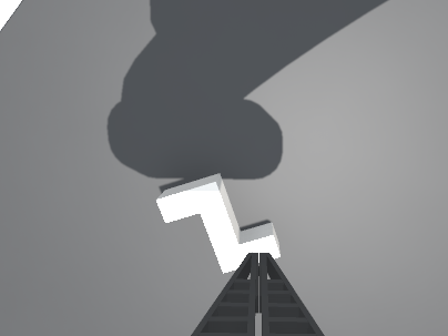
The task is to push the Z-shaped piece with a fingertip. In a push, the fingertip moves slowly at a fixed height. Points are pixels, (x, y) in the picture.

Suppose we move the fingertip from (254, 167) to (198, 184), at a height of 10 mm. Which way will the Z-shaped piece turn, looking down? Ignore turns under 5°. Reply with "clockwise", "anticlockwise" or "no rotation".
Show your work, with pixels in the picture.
In the picture, it goes mostly left.
The center of mass is at (221, 222).
The push's line passes above the center of mass.
Pushing left, above the center of mass, turns it counterclockwise.
Answer: anticlockwise
